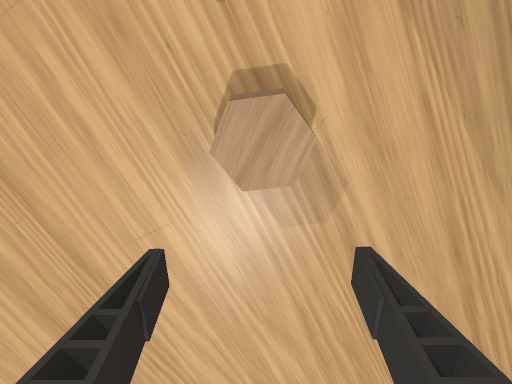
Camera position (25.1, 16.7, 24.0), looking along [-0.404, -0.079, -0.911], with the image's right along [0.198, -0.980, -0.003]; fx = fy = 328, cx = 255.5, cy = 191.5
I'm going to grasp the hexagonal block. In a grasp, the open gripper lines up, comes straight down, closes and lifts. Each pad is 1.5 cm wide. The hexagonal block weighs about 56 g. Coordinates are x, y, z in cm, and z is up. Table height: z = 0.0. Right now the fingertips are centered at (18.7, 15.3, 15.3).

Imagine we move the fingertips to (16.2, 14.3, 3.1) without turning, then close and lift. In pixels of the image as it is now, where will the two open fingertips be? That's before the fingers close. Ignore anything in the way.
(221, 189) and (308, 188)

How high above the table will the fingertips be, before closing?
3.1 cm

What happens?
The fingers miss it, and close on air.

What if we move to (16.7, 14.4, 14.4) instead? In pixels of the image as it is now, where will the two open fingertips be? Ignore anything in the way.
(191, 299) and (352, 297)

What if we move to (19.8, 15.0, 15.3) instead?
(178, 242) and (371, 239)
